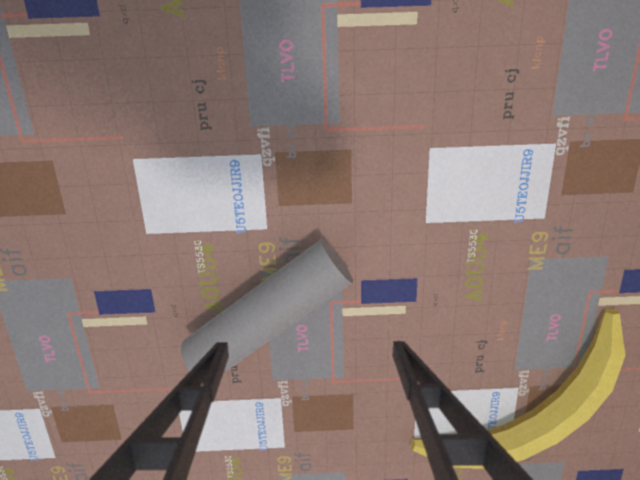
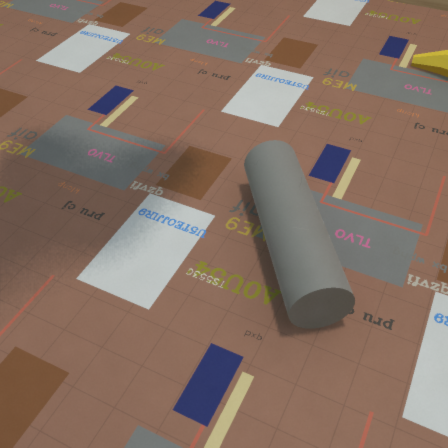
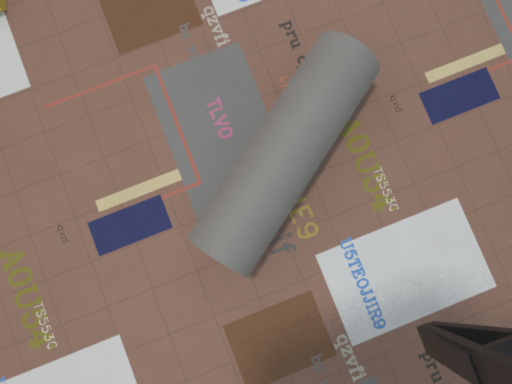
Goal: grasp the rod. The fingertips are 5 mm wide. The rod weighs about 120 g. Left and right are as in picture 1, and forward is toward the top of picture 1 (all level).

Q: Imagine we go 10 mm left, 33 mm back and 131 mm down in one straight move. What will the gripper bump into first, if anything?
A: The rod
